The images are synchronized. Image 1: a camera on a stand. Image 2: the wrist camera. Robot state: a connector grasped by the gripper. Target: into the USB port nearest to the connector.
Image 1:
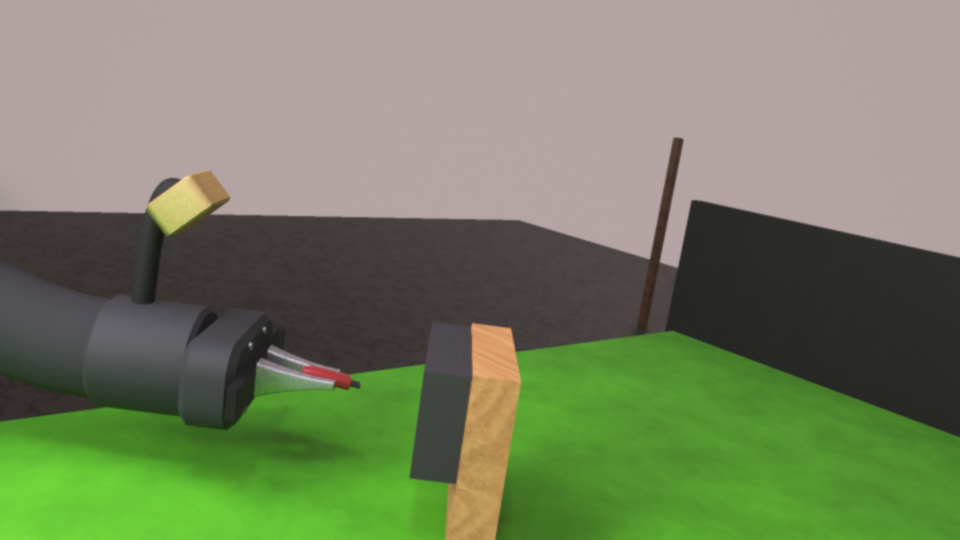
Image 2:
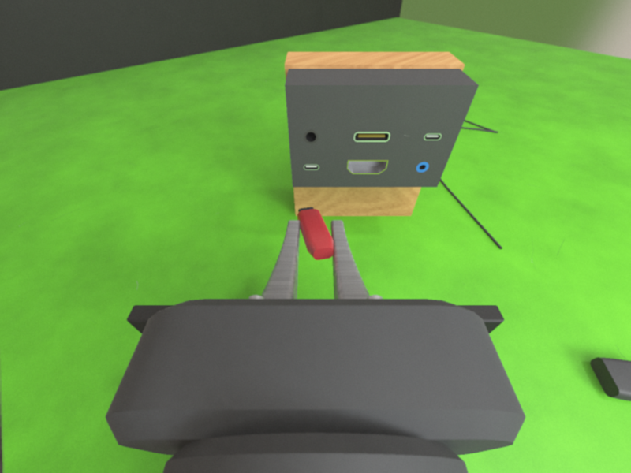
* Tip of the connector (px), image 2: (305, 209)

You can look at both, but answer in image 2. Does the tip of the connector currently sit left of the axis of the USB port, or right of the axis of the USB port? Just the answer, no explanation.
Left

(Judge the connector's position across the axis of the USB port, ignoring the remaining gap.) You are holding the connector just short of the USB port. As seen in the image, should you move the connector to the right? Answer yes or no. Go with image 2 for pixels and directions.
Yes

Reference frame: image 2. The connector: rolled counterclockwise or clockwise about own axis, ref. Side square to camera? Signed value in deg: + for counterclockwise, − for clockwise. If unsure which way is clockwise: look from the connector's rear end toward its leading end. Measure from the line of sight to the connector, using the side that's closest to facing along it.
-16
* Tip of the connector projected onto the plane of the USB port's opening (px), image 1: (422, 393)

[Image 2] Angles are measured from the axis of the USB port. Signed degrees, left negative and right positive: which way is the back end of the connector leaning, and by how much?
+12°

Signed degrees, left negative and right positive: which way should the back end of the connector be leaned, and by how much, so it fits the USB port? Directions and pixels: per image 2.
-12°
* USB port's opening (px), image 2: (311, 167)
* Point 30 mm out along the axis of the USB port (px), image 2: (310, 197)
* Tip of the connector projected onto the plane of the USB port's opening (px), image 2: (307, 165)
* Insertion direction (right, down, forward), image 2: [0.00, -0.74, 0.68]
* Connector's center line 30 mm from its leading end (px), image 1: (315, 373)

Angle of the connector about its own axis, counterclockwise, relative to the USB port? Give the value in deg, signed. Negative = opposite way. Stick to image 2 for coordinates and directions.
0
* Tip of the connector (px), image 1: (359, 385)
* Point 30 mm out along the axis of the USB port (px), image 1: (375, 390)
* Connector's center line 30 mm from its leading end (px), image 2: (318, 242)
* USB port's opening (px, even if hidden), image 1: (421, 396)

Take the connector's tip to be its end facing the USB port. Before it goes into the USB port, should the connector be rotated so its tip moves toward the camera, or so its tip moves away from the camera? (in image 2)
It should be rotated so its tip moves toward the camera.

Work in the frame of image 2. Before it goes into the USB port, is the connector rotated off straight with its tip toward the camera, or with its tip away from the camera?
It's rotated with its tip away from the camera.
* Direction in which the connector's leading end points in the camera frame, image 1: [0.91, 0.29, 0.30]
